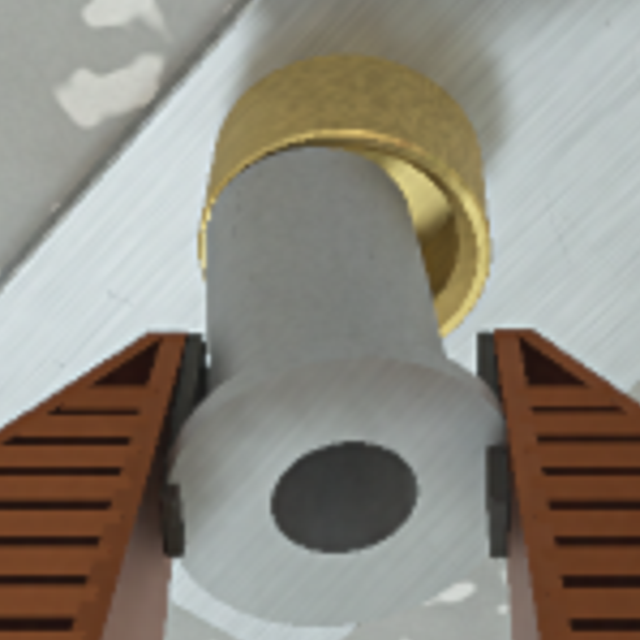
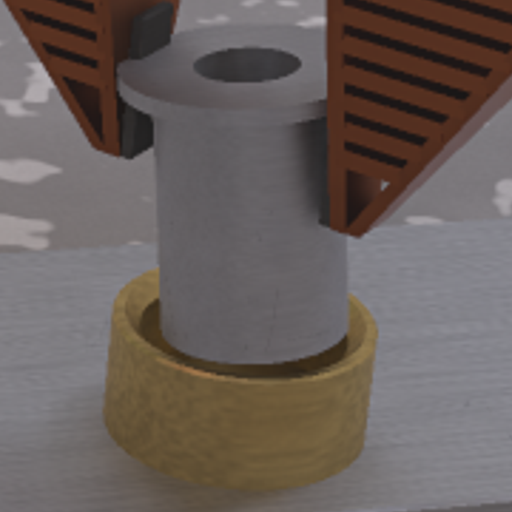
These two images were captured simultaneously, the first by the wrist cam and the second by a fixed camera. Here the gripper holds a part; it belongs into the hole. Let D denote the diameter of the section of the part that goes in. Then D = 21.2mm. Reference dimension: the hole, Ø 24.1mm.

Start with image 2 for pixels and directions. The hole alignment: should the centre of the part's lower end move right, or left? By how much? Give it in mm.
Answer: left, 1.2 mm
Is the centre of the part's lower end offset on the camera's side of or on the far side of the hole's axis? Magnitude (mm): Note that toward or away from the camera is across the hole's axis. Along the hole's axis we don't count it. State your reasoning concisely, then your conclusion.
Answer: Image 2: leading end at (254, 326), hole at (245, 317)
Image 1: leading end at (309, 235), hole at (344, 256)
Let g be the gap along the axis, d the offset away from image 2's camera, and s the offset to the right in image 2
s ≈ 1.2 mm
In image 2 it looks -0.9 mm out along the axis: 0.89 g + 0.46 d = -0.9
In image 1 it looks -3.6 mm across the axis (right is positive): 0.51 d - 0.86 s = -3.6
Solving: g = 1.6 mm, d = -5.0 mm
So: camera's side, 5.0 mm
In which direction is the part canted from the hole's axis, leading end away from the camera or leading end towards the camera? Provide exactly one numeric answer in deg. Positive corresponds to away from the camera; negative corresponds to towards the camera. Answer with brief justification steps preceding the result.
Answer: If it were straight, the part would be seen about 63° from end-on
It's seen about 66° from end-on
Its back end leans 66 - 63 = 3° away from the camera, so its leading end points towards the camera
So: -3
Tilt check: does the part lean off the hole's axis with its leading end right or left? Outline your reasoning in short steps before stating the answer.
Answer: Leading end at (254, 326)
30 mm back along its center line: (247, 76)
If it were straight, that would be at (281, 84)
The difference has a component of 34.5 px left
At about 9.11 px/mm, that's 34.5 / 9.11 = 3.8 mm
Its back end leans asin(3.8 / 30) = 7° that way, so its leading end points right
So: right
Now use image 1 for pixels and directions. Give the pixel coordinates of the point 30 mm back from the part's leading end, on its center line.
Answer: (342, 484)
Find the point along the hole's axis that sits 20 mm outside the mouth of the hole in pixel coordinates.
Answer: (338, 410)
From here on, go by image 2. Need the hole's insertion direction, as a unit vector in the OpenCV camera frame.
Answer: [-0.07, 0.91, 0.42]
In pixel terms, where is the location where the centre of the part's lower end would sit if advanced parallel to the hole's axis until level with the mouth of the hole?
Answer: (253, 338)
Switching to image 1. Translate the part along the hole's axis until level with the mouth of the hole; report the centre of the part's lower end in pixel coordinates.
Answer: (309, 224)
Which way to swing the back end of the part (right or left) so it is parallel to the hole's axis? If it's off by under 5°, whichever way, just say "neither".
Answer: left
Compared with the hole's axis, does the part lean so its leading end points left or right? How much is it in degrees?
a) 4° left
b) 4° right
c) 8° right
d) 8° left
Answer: d
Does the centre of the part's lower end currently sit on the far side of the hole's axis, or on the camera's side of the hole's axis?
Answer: camera's side
